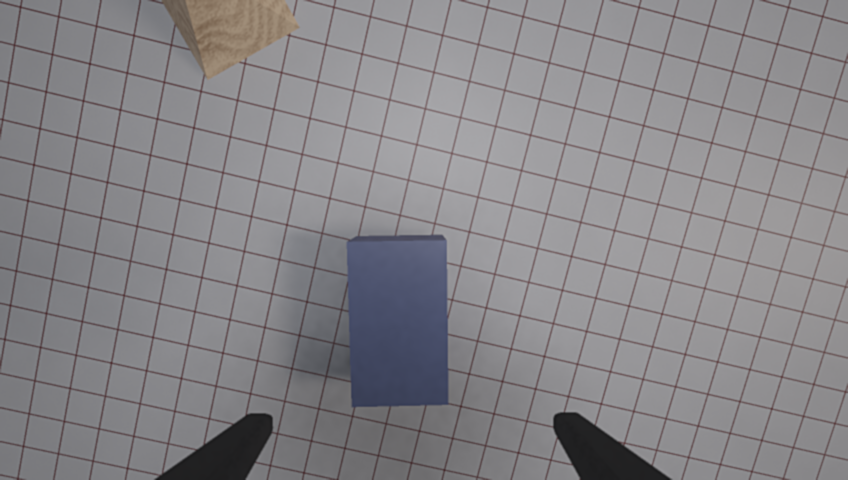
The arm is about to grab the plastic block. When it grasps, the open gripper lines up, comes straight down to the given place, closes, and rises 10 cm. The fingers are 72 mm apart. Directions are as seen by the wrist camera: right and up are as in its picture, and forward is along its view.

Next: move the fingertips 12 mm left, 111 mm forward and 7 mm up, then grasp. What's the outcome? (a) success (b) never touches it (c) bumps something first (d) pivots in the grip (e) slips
a

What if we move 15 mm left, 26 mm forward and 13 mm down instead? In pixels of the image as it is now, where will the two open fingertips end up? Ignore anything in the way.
[255, 431] and [483, 430]

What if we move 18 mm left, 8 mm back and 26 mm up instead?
[186, 330] and [489, 330]

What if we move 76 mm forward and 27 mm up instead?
[333, 286] and [501, 286]

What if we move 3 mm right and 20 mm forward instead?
[306, 395] and [543, 395]

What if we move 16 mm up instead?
[273, 360] and [553, 360]

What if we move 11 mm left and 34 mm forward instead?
[274, 380] and [490, 380]

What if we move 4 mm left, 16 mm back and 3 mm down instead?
[231, 469] and [557, 467]
